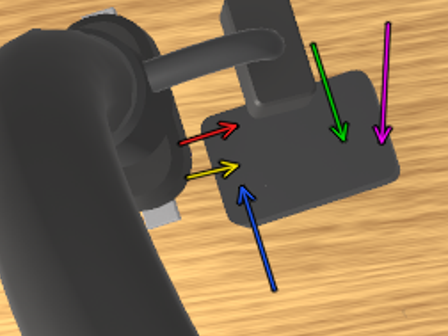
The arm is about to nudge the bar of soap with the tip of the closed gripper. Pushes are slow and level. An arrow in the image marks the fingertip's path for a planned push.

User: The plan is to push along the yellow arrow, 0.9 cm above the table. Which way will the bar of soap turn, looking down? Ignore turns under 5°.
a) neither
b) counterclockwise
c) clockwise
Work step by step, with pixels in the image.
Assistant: The push goes from [187, 177] to [236, 165].
In the image, it goes mostly right.
The center of mass is at [302, 150].
The push's line passes through the center of mass.
Pushing right, through the center of mass, slides it with almost no turn.
Answer: a
